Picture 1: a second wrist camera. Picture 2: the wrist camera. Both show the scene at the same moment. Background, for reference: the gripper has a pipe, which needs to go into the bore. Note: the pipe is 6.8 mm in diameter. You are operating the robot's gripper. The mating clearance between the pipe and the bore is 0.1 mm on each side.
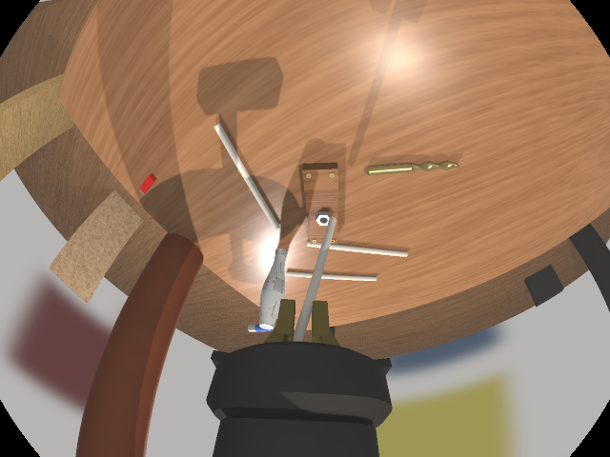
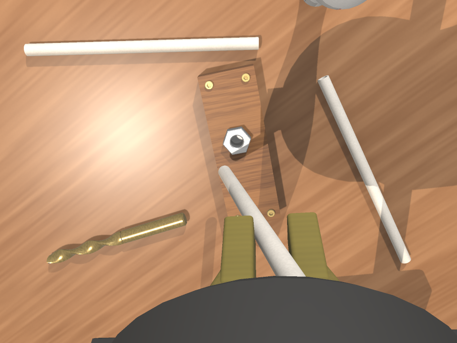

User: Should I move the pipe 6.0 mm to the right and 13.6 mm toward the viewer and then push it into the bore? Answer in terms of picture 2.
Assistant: No. Swing the pipe's tail end 10 degrees to the left and 4 degrees away from the viewer, pivoting on its leading end. Then make that move, and slide it straight in.
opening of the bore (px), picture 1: (323, 220)
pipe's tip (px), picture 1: (332, 219)
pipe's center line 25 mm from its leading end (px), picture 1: (327, 239)
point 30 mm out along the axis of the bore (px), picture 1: (322, 242)
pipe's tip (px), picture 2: (224, 171)
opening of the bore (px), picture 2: (236, 141)
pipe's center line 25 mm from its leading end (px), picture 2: (232, 184)
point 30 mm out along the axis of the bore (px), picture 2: (236, 156)
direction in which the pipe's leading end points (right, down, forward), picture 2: [-0.15, -0.24, 0.96]
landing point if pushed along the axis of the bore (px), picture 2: (225, 164)
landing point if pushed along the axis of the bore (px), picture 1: (332, 211)
